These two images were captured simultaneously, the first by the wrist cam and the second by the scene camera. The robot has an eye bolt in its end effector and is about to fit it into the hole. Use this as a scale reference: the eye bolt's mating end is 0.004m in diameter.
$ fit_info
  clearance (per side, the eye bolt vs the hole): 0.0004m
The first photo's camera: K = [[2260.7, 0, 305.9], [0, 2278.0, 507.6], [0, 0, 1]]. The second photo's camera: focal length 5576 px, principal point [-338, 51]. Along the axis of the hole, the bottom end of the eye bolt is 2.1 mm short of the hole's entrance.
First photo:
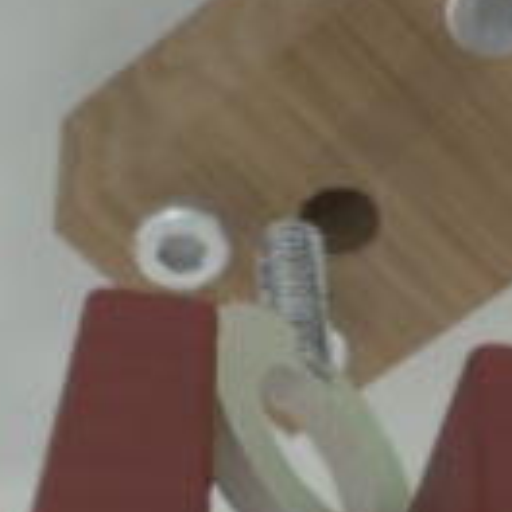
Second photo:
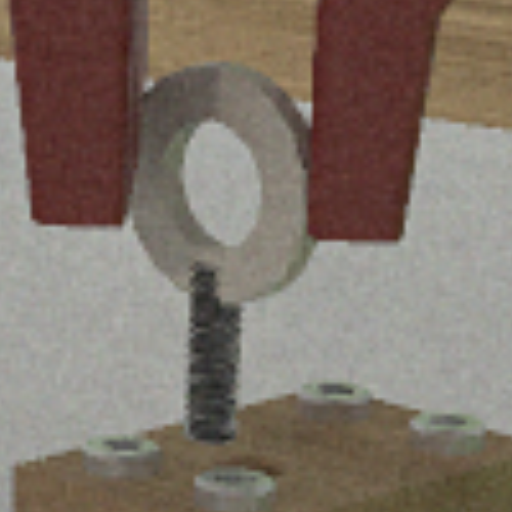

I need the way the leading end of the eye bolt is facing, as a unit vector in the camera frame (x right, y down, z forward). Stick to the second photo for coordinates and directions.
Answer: [-0.02, 0.98, 0.21]
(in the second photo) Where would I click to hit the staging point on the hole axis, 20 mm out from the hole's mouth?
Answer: [263, 198]
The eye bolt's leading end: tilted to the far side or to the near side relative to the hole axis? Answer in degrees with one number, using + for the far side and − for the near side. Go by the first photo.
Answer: 0.0
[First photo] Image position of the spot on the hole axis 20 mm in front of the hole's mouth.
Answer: [359, 441]
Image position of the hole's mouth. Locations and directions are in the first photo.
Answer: [340, 225]
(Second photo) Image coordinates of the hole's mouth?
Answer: [250, 467]
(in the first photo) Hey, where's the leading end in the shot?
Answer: [290, 245]
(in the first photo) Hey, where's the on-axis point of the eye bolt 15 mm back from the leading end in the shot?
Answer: [299, 407]
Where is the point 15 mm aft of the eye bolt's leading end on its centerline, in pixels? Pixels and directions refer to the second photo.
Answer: [218, 236]
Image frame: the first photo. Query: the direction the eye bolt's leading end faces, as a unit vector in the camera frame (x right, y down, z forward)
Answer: [-0.04, -0.66, 0.75]
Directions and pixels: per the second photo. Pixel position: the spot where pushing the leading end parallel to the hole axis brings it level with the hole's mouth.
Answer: [208, 466]
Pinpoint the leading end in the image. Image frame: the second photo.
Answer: [209, 437]
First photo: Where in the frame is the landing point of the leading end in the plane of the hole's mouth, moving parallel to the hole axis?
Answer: [289, 224]
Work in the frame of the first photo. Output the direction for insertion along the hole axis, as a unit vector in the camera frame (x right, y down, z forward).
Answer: [-0.04, -0.66, 0.75]
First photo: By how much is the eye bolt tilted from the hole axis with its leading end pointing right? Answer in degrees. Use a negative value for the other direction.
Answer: 0.0
